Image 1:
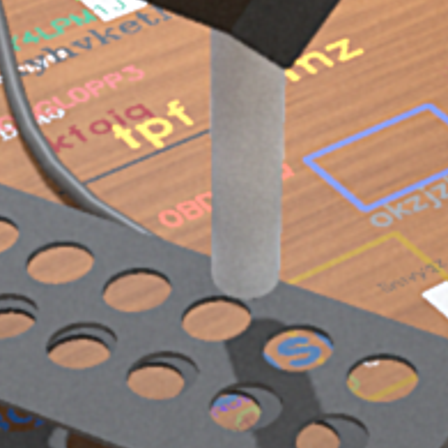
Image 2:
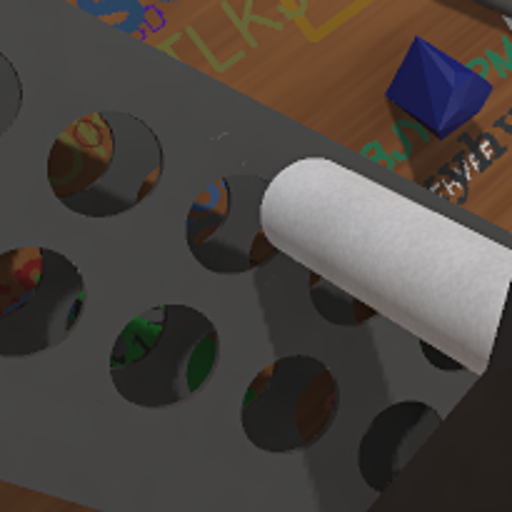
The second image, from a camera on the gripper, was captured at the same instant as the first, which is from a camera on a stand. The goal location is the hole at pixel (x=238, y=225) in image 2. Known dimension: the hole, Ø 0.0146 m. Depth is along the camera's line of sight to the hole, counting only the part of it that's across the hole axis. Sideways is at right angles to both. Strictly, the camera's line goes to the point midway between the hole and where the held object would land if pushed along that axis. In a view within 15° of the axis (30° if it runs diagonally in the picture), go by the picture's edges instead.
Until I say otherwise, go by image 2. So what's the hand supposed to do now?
Tilt the held test tube's rear end 6° up in the image and 9° towards the camera, pivoting on its tip. Move the held test tube 0.6 cm down in the image and 0.5 cm towards the camera. Then push it straight in.
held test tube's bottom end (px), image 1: (245,276)
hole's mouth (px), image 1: (216,317)
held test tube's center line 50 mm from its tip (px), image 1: (247,98)
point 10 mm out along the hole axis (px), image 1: (211,280)
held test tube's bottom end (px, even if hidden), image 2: (305,204)
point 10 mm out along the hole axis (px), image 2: (262,234)
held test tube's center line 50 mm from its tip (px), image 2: (499,313)
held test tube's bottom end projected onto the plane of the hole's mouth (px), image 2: (285,198)
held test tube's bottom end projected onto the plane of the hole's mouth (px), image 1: (248,307)
